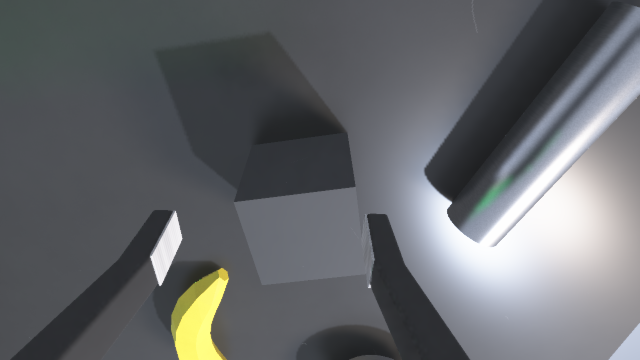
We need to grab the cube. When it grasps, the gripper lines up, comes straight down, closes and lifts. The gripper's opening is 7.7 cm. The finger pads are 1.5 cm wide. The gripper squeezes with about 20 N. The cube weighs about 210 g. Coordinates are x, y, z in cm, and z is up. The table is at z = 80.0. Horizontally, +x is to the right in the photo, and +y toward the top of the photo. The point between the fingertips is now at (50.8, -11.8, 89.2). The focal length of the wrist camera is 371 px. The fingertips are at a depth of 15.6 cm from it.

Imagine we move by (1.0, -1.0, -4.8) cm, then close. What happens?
It's held firmly, and lifts cleanly.

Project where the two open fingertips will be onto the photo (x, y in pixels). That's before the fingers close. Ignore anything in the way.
(228, 181) and (370, 184)

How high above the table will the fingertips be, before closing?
4.4 cm
